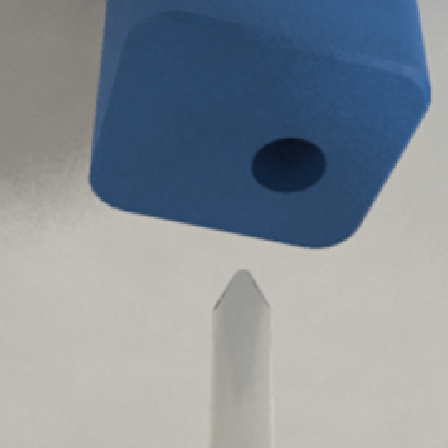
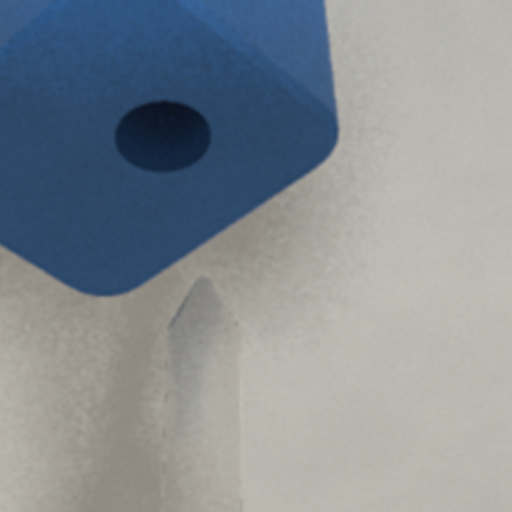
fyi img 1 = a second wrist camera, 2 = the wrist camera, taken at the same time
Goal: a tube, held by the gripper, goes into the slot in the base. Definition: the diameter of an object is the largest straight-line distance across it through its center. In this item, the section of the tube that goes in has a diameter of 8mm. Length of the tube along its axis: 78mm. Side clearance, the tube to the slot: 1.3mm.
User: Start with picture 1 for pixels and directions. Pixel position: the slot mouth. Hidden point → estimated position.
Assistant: [288, 166]
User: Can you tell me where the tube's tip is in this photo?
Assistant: [242, 273]
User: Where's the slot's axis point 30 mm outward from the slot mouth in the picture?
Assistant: [296, 335]
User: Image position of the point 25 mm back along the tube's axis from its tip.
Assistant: [241, 419]
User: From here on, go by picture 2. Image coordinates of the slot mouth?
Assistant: [163, 137]
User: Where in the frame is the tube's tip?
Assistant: [204, 283]
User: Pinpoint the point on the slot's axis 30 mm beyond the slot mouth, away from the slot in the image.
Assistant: [165, 354]
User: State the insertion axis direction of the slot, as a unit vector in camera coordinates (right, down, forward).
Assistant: [0.01, -0.83, 0.56]
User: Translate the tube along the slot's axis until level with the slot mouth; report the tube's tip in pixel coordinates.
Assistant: [201, 199]
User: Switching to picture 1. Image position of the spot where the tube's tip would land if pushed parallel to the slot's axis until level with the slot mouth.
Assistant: [242, 208]
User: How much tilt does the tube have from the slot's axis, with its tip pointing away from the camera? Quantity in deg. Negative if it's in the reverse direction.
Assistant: +2
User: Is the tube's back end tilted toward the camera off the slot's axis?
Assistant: Yes
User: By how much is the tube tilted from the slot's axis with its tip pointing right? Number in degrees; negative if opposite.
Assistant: +1
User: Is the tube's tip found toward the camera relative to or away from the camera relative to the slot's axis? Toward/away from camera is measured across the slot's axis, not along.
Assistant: Away
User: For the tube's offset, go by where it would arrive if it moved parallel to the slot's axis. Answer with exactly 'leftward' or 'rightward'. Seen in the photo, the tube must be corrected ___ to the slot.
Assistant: rightward
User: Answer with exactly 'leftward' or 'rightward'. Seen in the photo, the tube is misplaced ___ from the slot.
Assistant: leftward
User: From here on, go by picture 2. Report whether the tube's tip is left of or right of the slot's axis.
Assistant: Right
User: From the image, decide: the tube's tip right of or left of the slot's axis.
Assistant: Right
